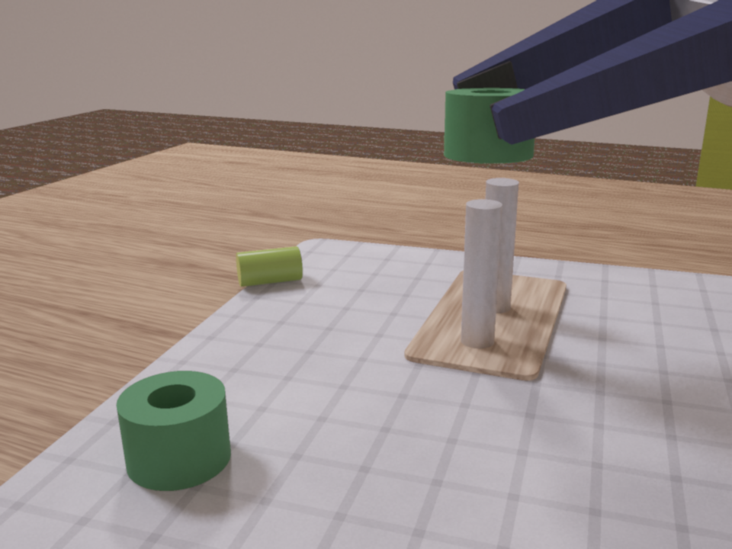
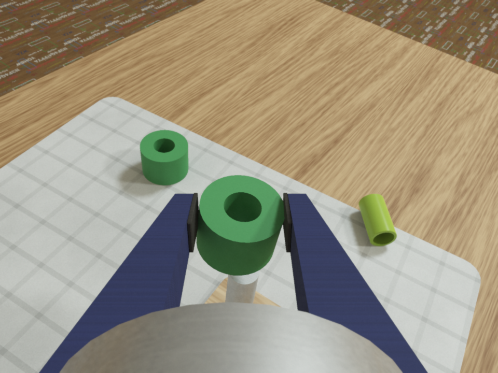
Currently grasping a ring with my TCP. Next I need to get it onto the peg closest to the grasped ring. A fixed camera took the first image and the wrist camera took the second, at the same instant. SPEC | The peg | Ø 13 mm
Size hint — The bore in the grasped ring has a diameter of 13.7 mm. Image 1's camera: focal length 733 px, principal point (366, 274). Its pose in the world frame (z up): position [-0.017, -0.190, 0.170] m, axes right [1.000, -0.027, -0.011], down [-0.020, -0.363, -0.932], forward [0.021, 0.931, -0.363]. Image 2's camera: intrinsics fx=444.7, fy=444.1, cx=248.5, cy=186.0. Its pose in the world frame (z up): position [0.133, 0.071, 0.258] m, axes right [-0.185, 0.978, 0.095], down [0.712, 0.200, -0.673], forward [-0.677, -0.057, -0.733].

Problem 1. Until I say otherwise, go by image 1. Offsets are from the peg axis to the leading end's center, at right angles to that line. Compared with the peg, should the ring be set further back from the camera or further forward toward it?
Further back
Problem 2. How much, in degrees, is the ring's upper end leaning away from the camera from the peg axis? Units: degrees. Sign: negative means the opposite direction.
3
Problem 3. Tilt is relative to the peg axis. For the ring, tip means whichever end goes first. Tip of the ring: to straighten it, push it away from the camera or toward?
Away
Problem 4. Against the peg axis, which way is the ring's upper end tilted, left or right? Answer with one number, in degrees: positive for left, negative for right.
0
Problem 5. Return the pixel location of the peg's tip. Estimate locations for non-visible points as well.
(484, 204)
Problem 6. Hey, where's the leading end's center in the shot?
(488, 156)
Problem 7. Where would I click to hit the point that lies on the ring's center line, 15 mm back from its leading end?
(490, 112)
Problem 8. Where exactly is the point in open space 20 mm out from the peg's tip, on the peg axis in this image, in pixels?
(486, 149)
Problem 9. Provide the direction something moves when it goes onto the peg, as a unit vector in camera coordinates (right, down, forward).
[0.01, 0.93, 0.36]
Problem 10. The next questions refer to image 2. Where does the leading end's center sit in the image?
(235, 241)
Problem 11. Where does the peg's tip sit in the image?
(244, 270)
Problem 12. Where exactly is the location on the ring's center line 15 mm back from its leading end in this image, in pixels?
(240, 218)
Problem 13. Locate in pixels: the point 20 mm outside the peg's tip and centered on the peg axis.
(248, 243)
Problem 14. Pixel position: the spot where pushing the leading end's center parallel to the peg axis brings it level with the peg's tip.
(232, 267)
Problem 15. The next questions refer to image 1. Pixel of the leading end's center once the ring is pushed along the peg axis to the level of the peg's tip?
(485, 208)
